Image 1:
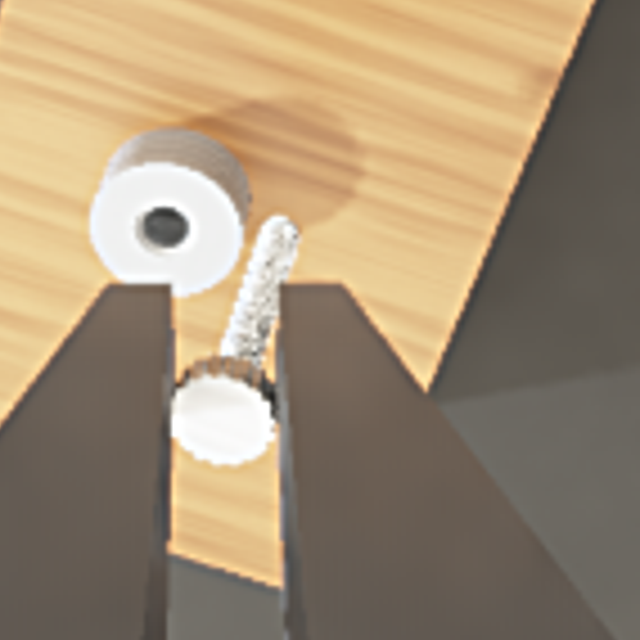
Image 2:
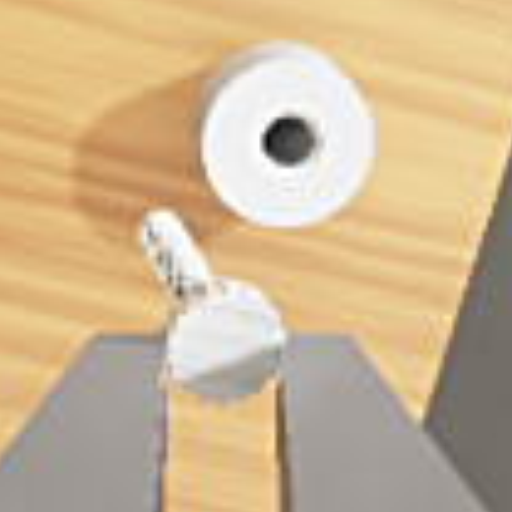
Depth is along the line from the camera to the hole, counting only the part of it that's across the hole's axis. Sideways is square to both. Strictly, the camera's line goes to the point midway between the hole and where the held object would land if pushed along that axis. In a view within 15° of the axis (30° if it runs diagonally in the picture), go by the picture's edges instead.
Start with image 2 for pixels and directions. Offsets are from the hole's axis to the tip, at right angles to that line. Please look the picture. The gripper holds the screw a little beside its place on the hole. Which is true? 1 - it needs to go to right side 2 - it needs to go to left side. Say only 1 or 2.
1
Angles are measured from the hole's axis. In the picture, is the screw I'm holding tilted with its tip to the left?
Yes
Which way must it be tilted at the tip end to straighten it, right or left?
right
